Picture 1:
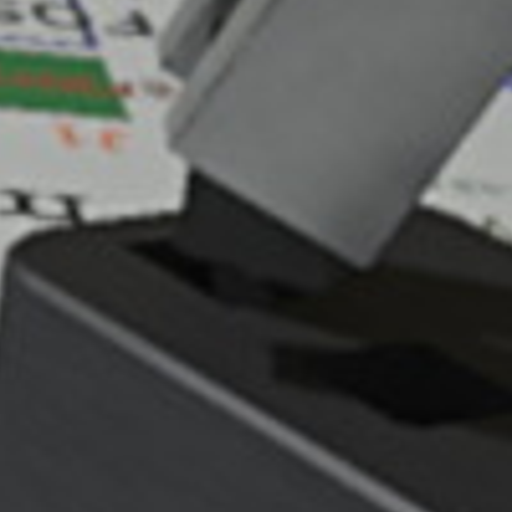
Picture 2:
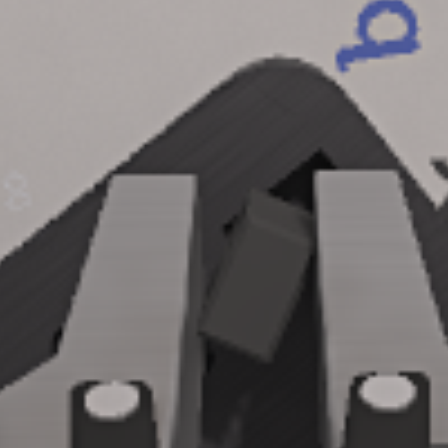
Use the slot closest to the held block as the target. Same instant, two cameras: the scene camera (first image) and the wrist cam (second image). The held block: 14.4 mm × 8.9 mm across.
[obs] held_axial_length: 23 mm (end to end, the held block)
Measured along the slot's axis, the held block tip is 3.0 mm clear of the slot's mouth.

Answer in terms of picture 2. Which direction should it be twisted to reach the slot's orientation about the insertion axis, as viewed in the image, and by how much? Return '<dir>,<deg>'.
clockwise,27
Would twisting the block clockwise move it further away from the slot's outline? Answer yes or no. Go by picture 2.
No
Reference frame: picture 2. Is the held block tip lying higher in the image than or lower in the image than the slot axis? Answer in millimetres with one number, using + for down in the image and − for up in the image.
3.6
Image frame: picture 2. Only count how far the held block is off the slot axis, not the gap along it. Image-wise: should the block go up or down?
Up
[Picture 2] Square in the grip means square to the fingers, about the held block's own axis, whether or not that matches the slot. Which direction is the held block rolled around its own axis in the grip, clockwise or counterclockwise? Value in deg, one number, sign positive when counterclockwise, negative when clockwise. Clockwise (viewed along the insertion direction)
-25
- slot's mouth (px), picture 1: (217, 270)
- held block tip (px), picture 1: (263, 263)
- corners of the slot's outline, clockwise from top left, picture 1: (117, 244), (205, 232), (318, 296), (229, 309)
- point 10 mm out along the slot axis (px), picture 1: (235, 168)
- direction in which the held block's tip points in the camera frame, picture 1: [-0.14, 0.92, 0.36]
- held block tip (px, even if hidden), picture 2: (260, 253)
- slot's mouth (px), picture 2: (297, 221)
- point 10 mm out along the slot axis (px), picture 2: (298, 233)
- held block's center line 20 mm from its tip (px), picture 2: (258, 284)
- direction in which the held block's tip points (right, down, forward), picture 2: [-0.06, -0.15, 0.99]
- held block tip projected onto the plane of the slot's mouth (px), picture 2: (260, 249)
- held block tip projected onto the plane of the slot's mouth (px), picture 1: (257, 293)
